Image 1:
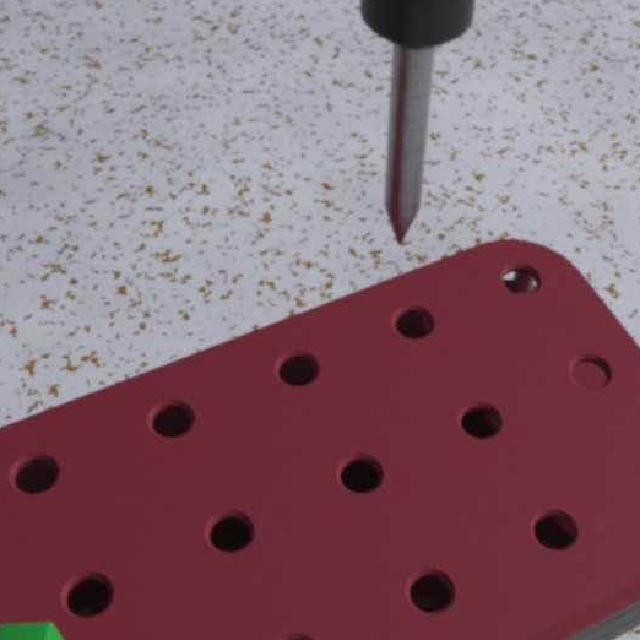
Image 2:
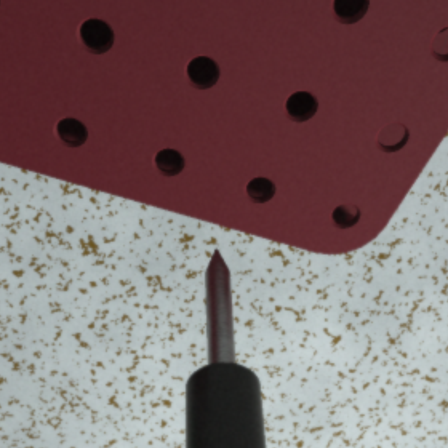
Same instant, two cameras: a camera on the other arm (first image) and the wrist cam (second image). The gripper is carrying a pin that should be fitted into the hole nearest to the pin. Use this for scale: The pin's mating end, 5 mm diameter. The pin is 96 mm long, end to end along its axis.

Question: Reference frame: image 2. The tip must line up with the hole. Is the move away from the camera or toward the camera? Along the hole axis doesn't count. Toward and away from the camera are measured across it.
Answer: Toward

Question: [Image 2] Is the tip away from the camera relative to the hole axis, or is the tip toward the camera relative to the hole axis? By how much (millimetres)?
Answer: Away, 1.2 mm

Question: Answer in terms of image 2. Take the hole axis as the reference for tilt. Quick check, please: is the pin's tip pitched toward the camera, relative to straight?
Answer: No

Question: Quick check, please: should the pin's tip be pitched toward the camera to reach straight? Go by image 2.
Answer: Yes
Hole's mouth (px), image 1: (360, 473)
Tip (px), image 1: (399, 242)
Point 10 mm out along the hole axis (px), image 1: (362, 447)
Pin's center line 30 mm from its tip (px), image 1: (412, 66)
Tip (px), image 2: (216, 250)
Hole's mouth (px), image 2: (201, 72)
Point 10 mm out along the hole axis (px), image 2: (202, 94)
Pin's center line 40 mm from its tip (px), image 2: (223, 398)
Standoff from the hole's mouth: 65.6 mm
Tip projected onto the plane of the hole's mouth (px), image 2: (209, 76)
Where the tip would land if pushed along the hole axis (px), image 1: (371, 471)
